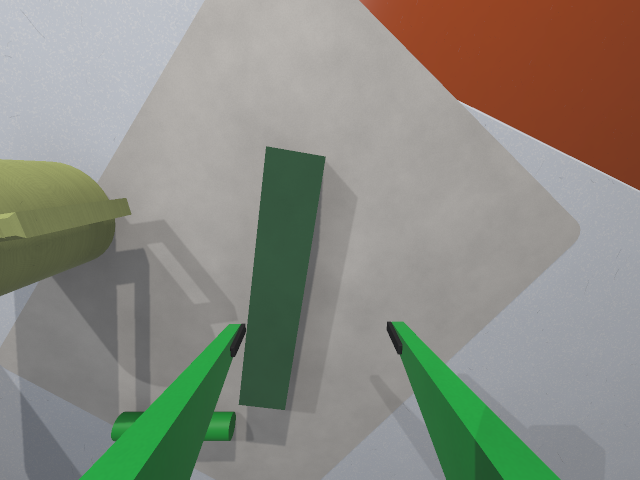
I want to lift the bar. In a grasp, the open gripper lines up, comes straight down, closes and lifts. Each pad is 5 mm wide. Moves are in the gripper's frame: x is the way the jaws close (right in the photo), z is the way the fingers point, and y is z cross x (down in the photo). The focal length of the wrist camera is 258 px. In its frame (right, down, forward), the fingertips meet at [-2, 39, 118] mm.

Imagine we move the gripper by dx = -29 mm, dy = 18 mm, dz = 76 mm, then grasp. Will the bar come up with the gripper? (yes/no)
yes

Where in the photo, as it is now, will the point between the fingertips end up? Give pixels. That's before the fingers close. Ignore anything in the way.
[277, 290]

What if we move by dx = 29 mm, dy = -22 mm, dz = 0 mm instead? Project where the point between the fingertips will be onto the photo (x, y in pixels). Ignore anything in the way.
[381, 282]

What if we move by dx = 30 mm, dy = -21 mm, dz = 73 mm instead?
[358, 240]

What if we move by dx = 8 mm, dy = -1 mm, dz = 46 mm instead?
[328, 283]

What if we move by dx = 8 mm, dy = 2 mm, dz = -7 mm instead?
[335, 339]

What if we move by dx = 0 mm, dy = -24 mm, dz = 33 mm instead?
[315, 254]

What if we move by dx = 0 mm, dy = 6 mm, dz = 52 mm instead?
[316, 289]

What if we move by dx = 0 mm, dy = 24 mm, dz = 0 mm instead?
[316, 371]
